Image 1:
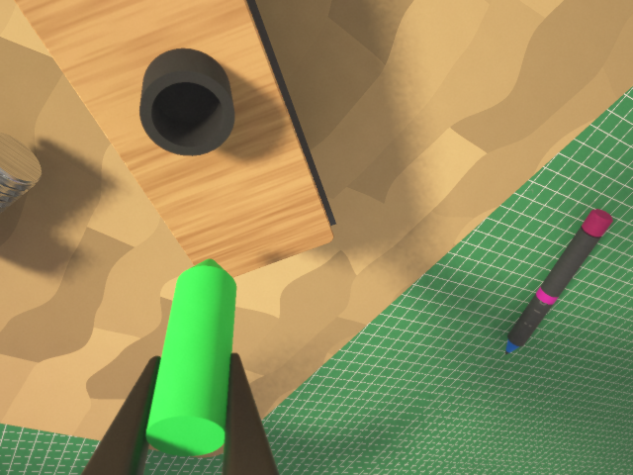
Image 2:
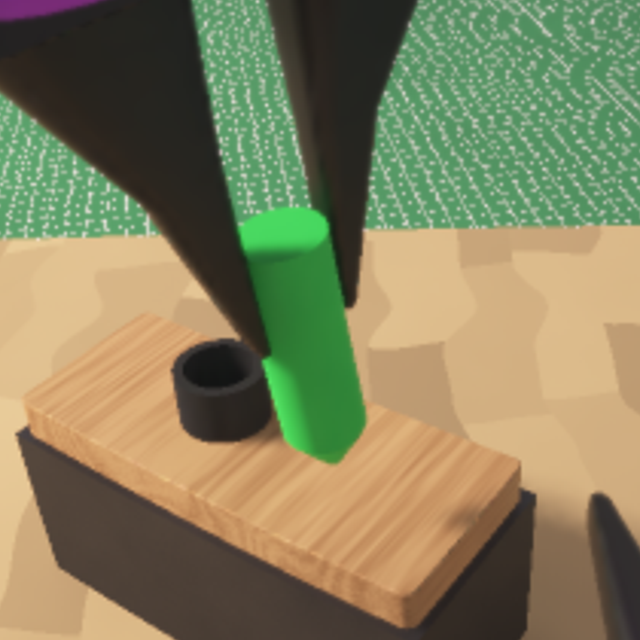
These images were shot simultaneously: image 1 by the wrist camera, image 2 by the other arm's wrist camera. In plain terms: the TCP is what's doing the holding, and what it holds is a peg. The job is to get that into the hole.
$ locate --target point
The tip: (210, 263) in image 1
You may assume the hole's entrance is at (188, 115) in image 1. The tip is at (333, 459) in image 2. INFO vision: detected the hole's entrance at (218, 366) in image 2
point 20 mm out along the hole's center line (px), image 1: (189, 166)
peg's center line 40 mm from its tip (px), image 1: (191, 399)
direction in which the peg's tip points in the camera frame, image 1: [-0.07, -0.65, 0.76]
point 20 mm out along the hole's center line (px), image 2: (206, 282)
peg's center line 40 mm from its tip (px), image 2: (289, 277)
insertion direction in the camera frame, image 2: [-0.01, 0.85, 0.52]
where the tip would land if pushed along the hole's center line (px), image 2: (334, 469)
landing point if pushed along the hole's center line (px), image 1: (209, 256)

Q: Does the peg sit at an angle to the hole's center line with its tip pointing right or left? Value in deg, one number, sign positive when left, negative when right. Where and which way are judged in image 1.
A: -8

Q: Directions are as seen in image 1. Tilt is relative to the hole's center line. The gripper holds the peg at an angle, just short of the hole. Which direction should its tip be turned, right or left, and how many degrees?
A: Left, 8 degrees

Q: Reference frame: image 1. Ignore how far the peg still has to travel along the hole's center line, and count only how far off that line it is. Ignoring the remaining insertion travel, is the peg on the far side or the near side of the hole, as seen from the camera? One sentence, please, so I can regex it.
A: It is on the far side.
